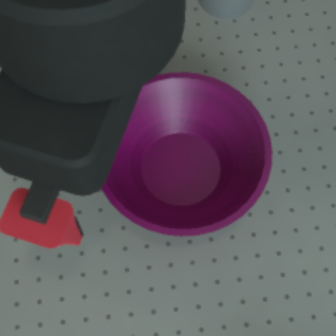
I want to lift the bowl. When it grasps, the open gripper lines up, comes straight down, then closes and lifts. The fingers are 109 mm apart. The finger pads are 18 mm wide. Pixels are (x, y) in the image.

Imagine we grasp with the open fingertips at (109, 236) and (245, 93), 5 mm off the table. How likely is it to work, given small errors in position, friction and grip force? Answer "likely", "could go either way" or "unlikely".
likely
